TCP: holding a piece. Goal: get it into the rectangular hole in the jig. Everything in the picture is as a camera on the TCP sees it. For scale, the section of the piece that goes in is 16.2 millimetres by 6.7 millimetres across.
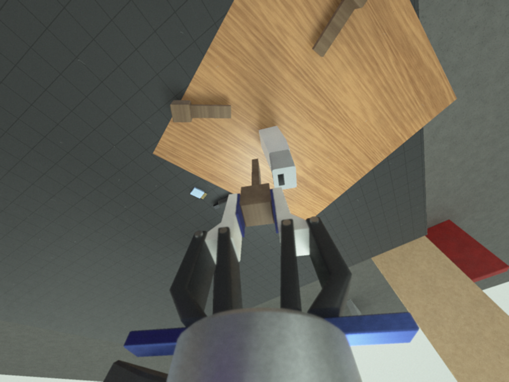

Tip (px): (256, 165)
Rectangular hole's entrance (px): (281, 179)
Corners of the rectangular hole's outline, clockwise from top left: (277, 174), (283, 173), (284, 185), (278, 185)
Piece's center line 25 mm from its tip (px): (256, 177)
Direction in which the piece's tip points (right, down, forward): [0.01, -0.56, 0.83]
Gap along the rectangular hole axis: 5.1 mm
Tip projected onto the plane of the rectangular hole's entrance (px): (255, 163)
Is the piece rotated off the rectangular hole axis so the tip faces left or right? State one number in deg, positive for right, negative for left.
0.5
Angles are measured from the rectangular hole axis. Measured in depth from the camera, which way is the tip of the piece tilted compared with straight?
Away from the camera
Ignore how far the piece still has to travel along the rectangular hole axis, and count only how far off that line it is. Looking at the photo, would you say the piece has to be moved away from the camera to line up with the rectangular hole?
Yes
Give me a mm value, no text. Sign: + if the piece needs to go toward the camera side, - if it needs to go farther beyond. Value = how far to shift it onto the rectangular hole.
-27.7
